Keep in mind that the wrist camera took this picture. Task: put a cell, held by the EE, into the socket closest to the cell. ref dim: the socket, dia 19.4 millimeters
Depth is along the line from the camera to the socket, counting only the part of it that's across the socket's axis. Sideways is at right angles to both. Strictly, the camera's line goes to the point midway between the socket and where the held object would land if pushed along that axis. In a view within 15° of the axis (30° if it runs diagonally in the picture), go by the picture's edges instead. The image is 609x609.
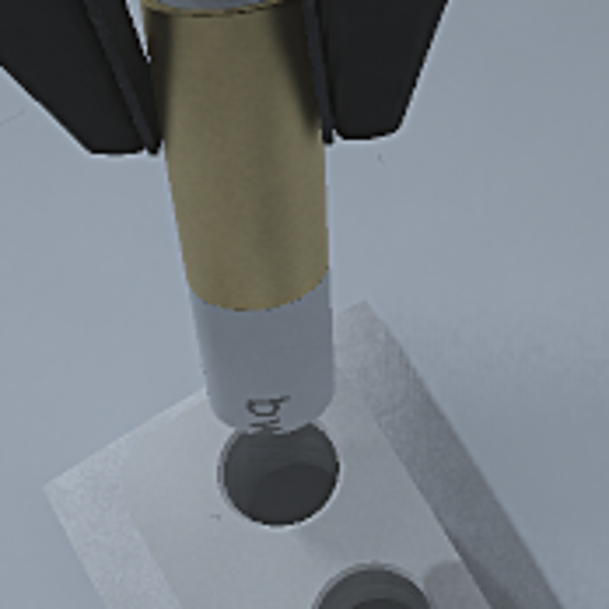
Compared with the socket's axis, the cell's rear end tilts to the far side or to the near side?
far side
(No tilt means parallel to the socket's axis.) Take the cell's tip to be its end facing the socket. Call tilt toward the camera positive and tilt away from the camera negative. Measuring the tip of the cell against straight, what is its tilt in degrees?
+20°
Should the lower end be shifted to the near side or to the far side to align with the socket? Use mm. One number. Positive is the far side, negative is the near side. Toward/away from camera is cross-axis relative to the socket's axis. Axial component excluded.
-3.3
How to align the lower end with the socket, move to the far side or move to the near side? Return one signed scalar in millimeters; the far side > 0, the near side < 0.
-3.3
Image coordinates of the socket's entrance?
(280, 468)
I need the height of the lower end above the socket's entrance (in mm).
25.3 mm
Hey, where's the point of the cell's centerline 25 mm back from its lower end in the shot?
(256, 257)
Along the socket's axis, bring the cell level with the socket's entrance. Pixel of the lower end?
(291, 444)
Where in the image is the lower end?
(271, 389)
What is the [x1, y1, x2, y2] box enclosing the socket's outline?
[222, 414, 338, 524]
